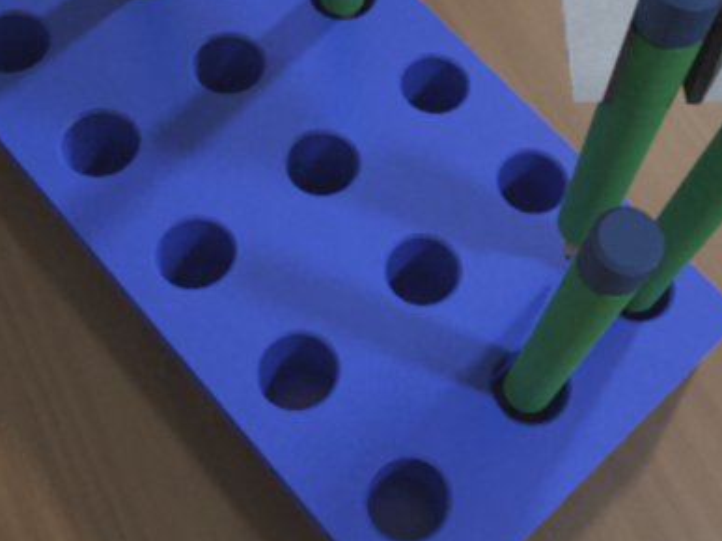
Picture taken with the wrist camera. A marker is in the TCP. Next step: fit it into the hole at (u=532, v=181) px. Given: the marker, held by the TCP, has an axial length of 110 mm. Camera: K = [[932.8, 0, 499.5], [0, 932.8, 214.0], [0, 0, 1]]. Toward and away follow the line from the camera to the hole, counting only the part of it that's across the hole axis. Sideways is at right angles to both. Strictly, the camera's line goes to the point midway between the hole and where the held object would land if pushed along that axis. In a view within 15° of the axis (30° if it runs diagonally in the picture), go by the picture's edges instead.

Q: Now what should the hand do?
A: Tilt the marker's tail end 2° right and 3° to the far side, pivoting on its bottom. Shift the marker 16 mm left and 18 mm to the far side. Then slide it straight in.
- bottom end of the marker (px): [567, 258]
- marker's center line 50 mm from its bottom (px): [606, 167]
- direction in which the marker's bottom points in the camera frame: [-0.08, 0.39, 0.92]
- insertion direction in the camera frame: [-0.15, 0.42, 0.89]
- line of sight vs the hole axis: 29°
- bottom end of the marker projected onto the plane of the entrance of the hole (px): [563, 265]
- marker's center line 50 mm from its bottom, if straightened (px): [622, 159]
